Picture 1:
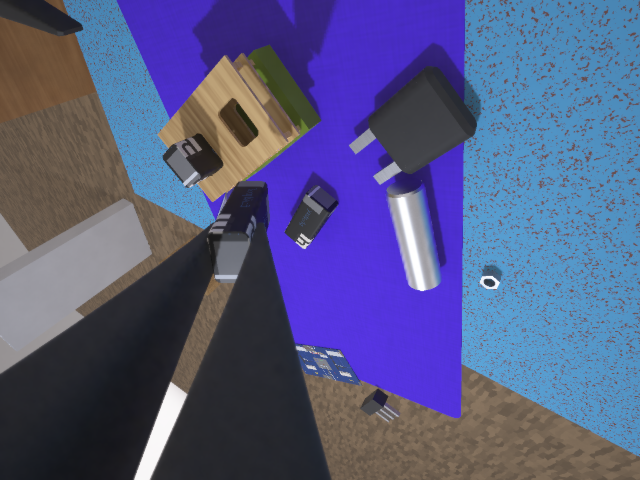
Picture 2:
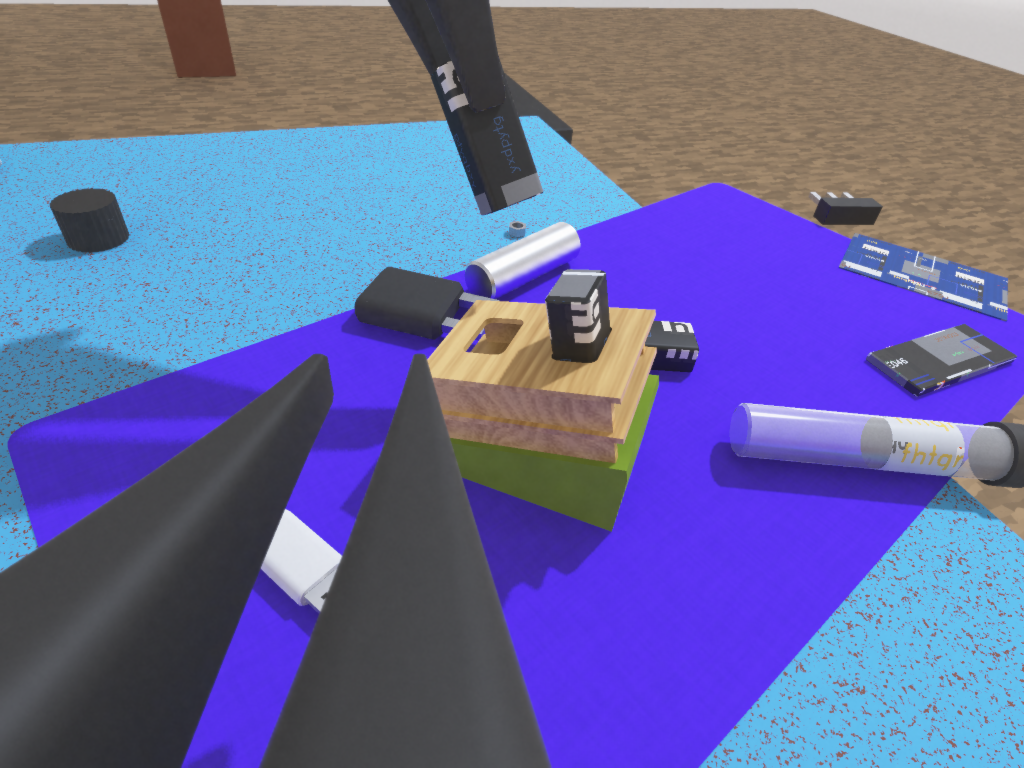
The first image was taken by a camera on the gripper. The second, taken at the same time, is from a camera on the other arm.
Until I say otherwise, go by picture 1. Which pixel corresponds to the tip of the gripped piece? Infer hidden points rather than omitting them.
[253, 202]
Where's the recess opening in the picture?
[238, 123]
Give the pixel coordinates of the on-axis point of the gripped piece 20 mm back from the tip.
[245, 222]
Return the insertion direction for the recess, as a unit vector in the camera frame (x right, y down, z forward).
[0.35, -0.49, 0.80]
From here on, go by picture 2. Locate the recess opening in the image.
[494, 335]
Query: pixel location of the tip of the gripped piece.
[512, 204]
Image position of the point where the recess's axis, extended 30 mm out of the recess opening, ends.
[477, 253]
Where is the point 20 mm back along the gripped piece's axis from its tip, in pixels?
[492, 147]
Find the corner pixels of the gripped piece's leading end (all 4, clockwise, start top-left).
[481, 216], [528, 197], [544, 192], [494, 212]
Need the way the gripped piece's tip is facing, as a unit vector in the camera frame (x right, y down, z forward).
[0.34, 0.89, 0.29]
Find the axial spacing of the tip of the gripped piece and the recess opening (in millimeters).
32
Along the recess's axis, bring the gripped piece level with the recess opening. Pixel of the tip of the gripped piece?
[525, 284]
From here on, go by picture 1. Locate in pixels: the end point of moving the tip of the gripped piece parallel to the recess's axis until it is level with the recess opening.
[283, 178]
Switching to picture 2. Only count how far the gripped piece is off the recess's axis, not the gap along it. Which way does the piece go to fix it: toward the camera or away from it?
Toward the camera, 33 mm.
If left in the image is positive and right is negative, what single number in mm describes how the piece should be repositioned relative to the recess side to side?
+14 mm
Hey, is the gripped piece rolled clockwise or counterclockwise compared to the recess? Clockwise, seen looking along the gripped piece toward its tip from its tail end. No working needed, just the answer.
Clockwise
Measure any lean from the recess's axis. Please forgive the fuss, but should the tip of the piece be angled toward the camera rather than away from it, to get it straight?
No
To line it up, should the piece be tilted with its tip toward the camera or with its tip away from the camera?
Tilt it 18° with its tip away from the camera.
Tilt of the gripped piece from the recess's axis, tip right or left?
Right
